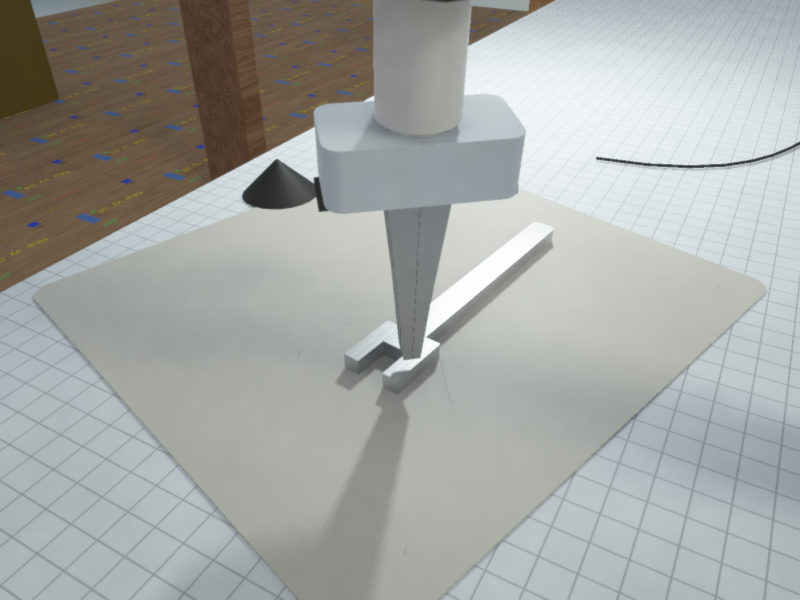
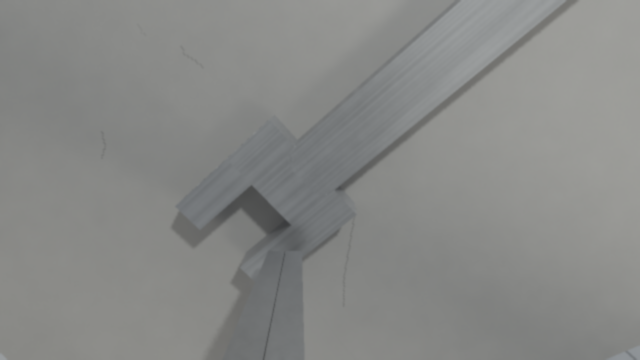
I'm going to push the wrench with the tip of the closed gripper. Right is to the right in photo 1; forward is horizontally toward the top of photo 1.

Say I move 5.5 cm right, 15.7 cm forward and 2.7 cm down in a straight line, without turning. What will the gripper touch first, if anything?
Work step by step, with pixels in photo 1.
Path of the gripper's tip: [409, 352] to [473, 258]
Height above the table: 2.0 cm to -0.6 cm
After 5.2 cm, a finger hits the wrench at [429, 323].
Answer: The wrench
